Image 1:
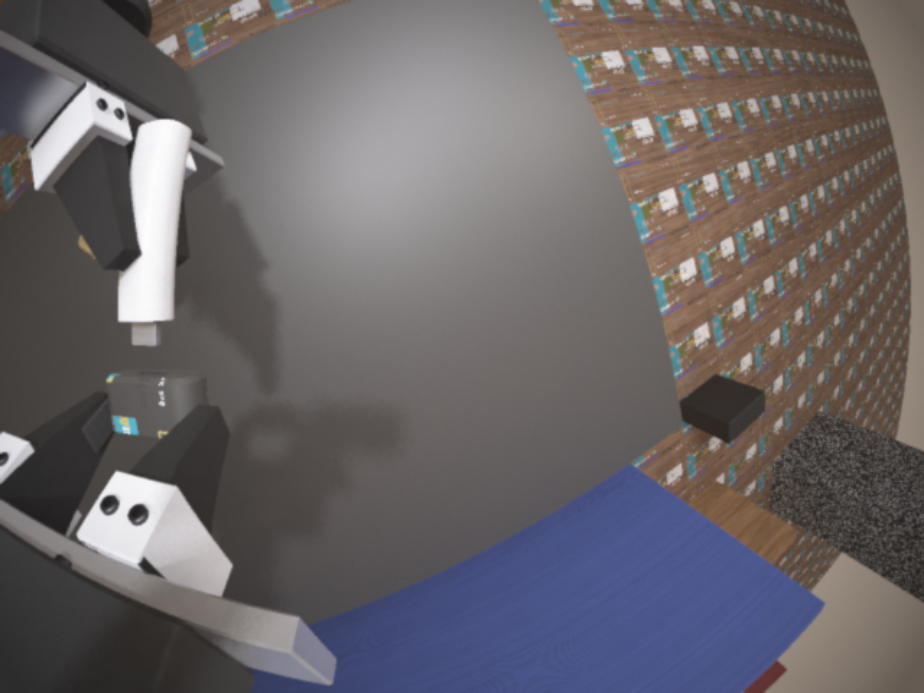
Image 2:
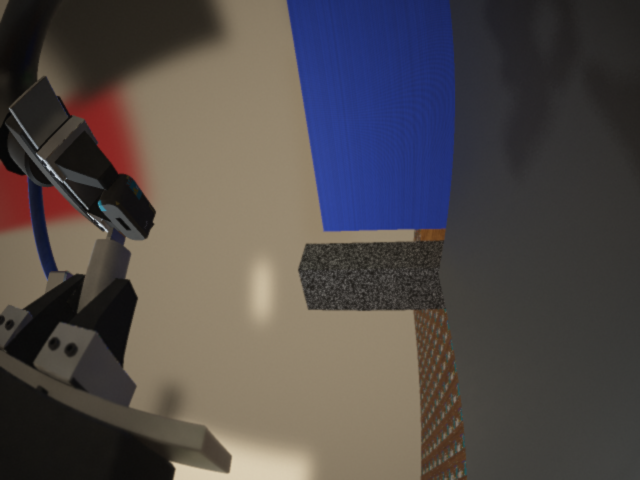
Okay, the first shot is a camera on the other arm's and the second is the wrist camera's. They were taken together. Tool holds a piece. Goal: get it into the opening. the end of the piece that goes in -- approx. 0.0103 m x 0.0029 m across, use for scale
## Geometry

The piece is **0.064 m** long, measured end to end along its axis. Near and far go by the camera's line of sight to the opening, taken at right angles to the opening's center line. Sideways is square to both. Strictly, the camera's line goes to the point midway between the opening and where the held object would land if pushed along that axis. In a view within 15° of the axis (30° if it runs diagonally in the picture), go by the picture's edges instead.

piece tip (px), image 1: (146, 344)
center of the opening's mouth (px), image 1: (154, 373)
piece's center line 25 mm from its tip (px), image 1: (147, 258)
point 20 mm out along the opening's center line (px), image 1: (149, 301)
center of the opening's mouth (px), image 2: (123, 224)
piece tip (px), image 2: (117, 233)
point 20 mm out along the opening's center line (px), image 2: (110, 263)
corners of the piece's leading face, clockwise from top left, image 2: (109, 227), (114, 227), (125, 238), (121, 238)
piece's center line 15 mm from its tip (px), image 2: (108, 265)
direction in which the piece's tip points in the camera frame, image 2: [-0.02, -0.89, 0.46]
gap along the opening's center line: 7.6 mm
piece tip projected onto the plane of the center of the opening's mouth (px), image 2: (123, 218)
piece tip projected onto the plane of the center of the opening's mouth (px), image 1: (148, 370)

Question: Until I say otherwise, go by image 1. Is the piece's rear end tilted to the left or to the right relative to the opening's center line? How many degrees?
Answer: 2° right

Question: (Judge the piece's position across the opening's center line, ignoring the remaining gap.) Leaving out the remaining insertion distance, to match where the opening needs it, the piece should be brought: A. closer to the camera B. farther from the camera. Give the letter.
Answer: A

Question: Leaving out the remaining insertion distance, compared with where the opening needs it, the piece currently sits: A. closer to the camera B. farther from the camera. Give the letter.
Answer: B
